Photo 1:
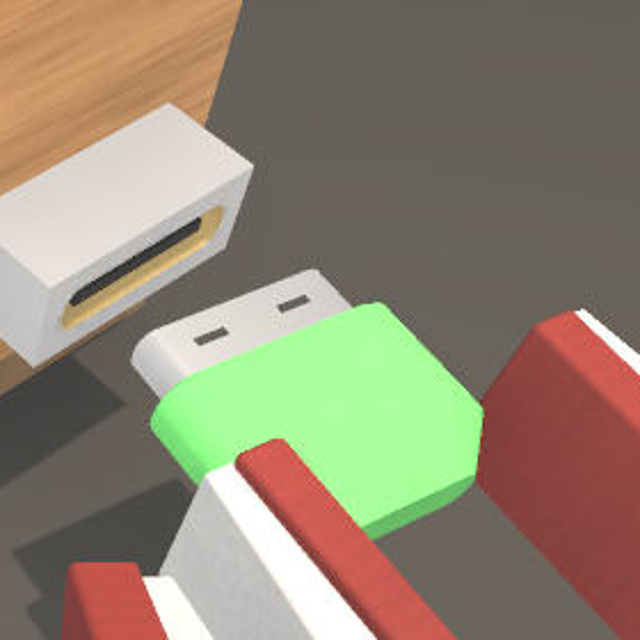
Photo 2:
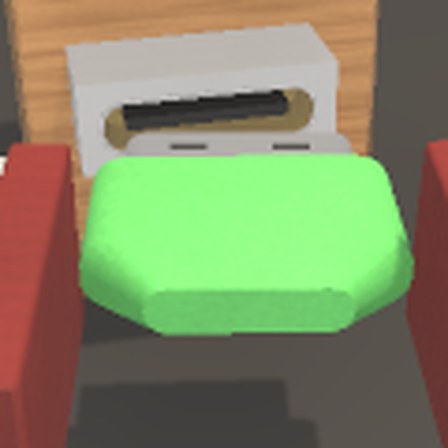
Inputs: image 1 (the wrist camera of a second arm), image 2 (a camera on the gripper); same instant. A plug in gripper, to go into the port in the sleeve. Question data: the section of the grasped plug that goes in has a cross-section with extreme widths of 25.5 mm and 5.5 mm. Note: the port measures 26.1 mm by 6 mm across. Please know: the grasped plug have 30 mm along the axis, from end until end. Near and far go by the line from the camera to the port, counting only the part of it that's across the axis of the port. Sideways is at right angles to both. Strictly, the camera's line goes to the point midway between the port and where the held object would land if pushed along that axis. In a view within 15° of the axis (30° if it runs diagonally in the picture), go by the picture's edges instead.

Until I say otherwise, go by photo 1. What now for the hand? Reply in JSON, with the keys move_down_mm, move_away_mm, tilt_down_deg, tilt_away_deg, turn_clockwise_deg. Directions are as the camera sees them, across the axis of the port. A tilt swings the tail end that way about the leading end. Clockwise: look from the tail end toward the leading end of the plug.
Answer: {"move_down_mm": 1.3, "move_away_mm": -0.2, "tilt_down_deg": -8, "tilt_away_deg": 7, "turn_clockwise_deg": -1}
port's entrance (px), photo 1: [144, 266]
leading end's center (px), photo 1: [225, 315]
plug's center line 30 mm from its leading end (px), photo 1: [399, 513]
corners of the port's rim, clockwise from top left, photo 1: [66, 296], [228, 197], [214, 239], [57, 336]
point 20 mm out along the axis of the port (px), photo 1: [273, 372]
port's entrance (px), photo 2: [210, 119]
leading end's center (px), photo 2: [238, 153]
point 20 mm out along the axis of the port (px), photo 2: [245, 196]
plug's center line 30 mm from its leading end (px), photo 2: [249, 308]
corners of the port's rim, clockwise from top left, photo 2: [102, 107], [313, 86], [312, 130], [106, 152]
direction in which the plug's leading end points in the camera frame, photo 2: [-0.03, -0.54, 0.84]
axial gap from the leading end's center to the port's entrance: 11.4 mm
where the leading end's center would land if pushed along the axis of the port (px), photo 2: [218, 112]
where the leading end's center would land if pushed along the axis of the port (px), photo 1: [152, 257]
